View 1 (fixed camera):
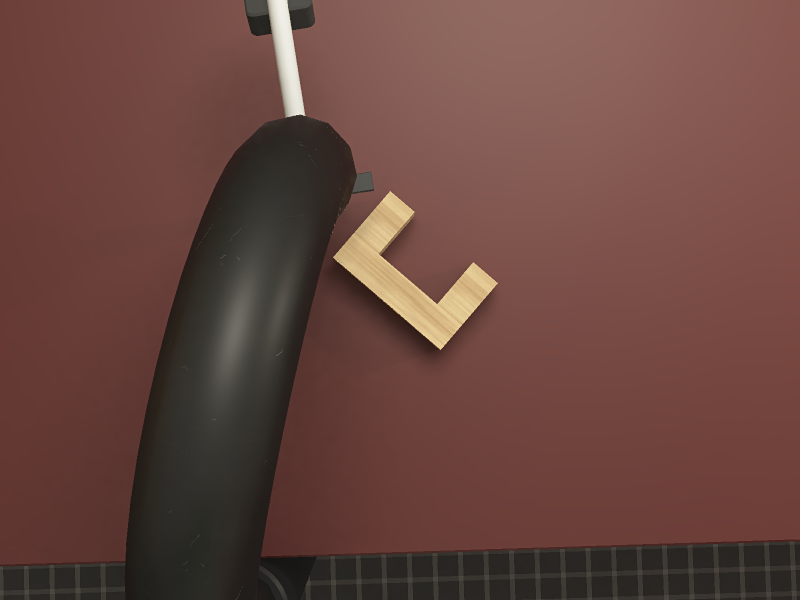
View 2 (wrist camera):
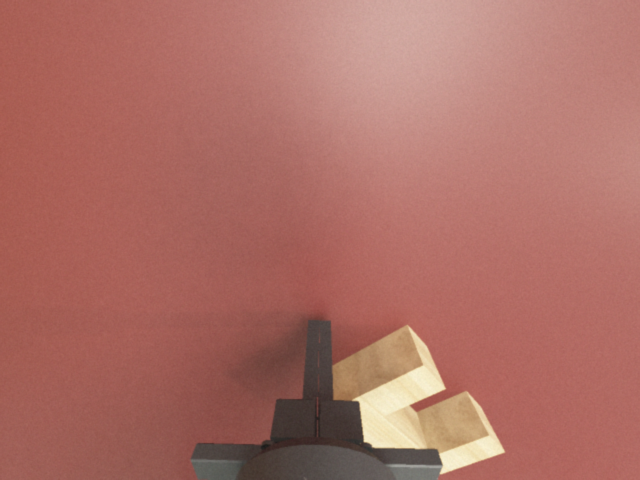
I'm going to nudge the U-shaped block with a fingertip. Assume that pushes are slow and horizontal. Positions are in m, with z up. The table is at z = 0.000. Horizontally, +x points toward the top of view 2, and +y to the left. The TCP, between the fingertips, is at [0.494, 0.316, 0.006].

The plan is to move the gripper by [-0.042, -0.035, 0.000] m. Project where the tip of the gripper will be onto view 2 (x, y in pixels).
[369, 371]

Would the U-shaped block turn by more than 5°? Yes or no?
No

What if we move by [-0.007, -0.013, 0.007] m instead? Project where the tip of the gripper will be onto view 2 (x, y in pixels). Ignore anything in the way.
[340, 342]
